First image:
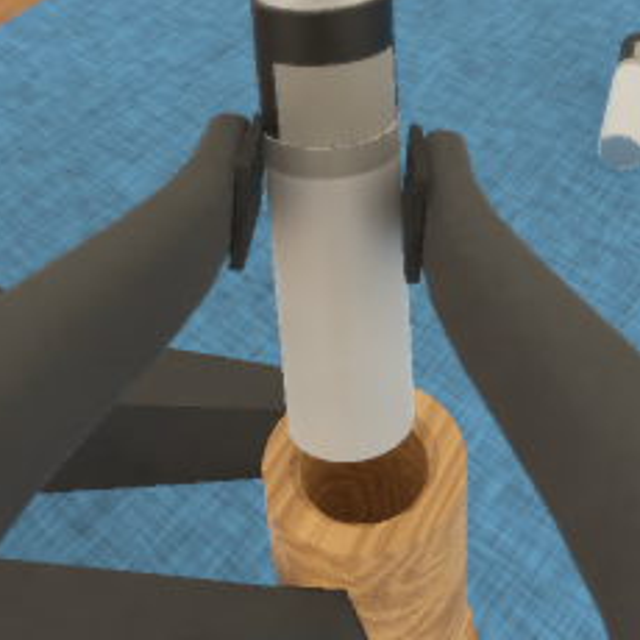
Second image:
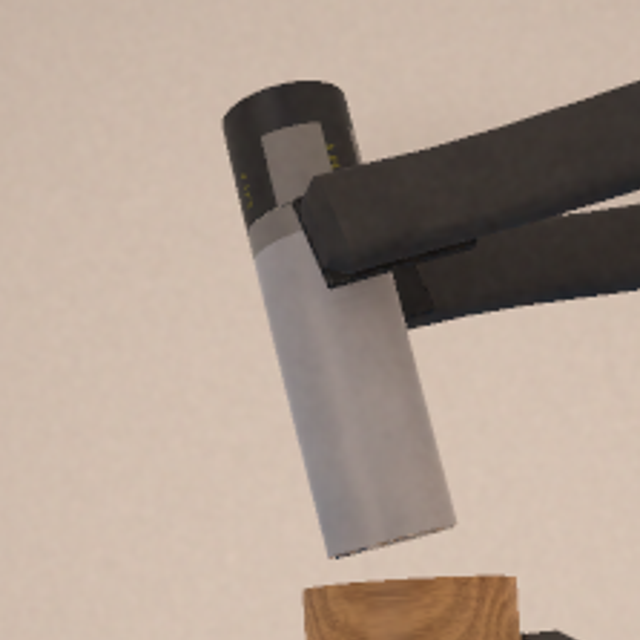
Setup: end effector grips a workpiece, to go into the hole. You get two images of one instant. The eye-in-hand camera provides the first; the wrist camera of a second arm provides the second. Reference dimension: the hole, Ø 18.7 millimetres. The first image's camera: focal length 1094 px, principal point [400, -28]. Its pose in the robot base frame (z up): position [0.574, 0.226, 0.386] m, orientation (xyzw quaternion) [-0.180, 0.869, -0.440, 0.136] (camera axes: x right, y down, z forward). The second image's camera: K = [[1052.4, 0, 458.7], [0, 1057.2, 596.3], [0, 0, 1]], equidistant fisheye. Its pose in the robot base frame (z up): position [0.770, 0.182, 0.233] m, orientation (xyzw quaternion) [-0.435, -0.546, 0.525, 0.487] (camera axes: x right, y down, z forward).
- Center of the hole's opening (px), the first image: [364, 459]
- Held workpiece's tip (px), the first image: [351, 419]
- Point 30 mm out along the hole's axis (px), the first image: [353, 306]
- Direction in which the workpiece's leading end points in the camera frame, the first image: [0.05, 0.96, 0.27]
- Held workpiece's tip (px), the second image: [393, 543]
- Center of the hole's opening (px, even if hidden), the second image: [409, 584]
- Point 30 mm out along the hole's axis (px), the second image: [398, 371]
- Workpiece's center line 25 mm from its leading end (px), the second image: [347, 367]
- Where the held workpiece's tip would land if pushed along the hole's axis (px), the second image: [396, 584]
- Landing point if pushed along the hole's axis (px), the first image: [353, 445]
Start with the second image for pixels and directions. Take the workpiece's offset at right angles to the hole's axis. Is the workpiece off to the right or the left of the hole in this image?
The left
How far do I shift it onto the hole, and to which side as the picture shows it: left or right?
2 mm to the right
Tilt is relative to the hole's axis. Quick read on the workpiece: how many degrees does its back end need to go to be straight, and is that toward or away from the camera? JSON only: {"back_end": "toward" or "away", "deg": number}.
{"back_end": "away", "deg": 4}
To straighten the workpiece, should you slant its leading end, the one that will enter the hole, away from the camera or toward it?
toward
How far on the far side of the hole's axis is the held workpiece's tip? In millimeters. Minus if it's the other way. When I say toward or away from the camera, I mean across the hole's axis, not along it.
-2
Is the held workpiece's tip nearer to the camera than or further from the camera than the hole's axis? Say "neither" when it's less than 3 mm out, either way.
neither
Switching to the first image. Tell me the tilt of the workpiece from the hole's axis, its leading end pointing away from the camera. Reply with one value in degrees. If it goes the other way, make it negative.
-12
